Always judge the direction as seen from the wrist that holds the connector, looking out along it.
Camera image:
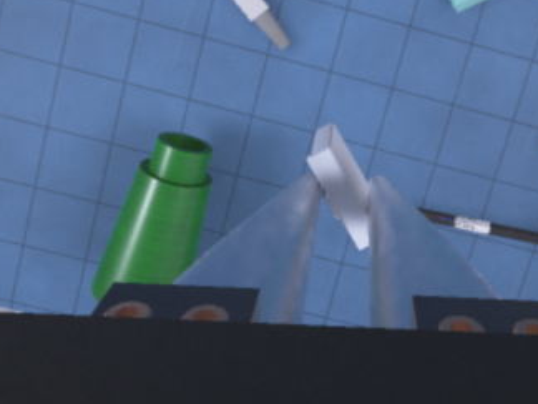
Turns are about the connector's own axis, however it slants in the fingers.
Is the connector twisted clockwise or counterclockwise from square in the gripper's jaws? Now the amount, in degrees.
Counterclockwise, 31.3 degrees

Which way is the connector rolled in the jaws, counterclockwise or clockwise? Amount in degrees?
Counterclockwise, 31.3 degrees
